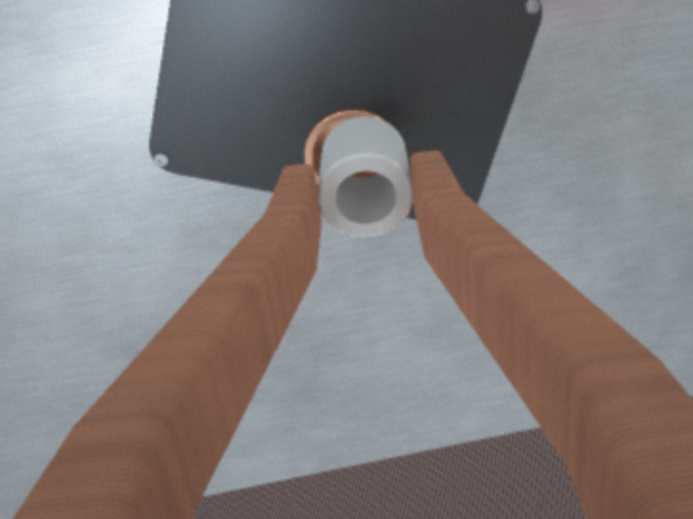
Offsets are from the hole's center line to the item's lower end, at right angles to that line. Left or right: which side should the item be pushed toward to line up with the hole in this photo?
left

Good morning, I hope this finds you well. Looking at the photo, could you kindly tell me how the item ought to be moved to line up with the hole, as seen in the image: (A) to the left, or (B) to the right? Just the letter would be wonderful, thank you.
A

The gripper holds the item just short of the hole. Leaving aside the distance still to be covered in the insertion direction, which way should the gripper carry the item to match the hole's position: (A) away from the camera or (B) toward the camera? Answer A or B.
A
